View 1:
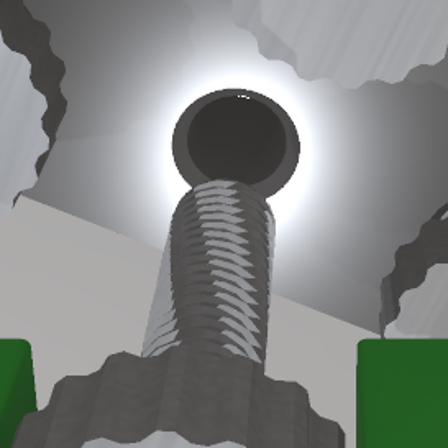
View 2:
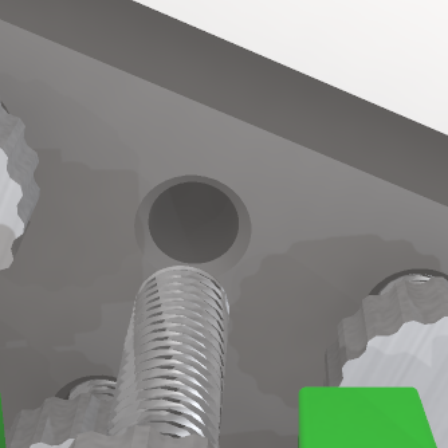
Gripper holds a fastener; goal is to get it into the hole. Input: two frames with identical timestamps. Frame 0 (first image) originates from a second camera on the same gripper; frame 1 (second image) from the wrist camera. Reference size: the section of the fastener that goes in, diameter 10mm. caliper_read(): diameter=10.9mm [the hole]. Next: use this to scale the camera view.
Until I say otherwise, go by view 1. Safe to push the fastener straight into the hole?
Yes. It's lined up and straight, so guide it straight in.
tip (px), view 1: (223, 223)
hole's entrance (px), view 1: (235, 147)
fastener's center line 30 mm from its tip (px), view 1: (193, 423)
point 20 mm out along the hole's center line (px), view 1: (221, 240)
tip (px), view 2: (182, 304)
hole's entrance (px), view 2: (192, 228)
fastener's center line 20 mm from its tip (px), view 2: (165, 418)
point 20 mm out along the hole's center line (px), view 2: (180, 315)
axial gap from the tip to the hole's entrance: 17.2 mm
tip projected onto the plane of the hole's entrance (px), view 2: (192, 231)
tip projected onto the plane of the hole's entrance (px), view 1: (236, 145)
